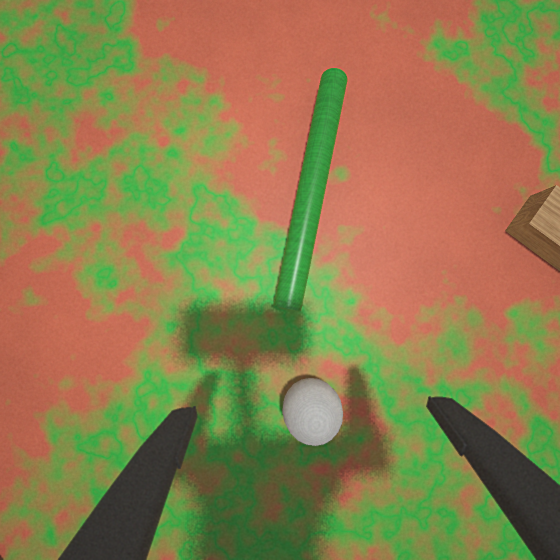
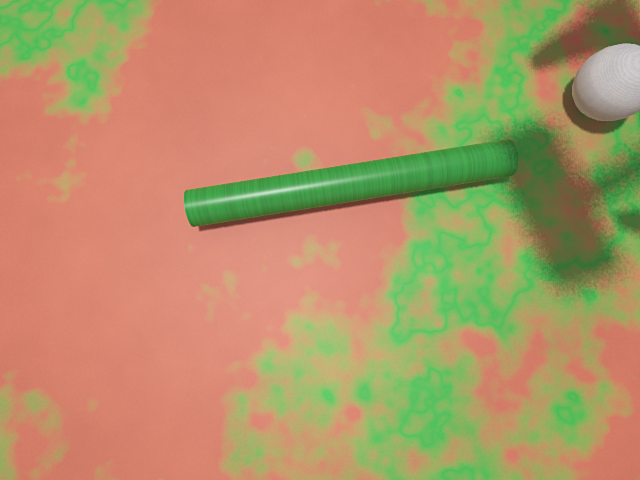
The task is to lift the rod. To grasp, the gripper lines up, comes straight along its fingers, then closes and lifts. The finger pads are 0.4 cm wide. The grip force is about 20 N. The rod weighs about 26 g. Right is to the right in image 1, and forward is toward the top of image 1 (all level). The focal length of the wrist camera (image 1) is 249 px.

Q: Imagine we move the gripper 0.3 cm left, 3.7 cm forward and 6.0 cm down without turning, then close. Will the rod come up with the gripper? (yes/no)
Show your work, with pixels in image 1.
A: Open fingertips: (226, 296) and (355, 291)
Their height above the table: 0.9 cm
Way in: clear.
The fingers overlap it by 0.9 cm from their tips.
Width at the pads: 1.7 cm
Once gripped, the pads press on it about 15° from head-on.
Weight: about 26 g
Center of mass: (311, 190)
The pads can hold that.
Answer: yes

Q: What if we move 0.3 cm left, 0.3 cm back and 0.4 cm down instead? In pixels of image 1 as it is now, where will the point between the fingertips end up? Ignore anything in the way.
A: (302, 409)

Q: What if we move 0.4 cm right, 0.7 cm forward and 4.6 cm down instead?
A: (307, 351)
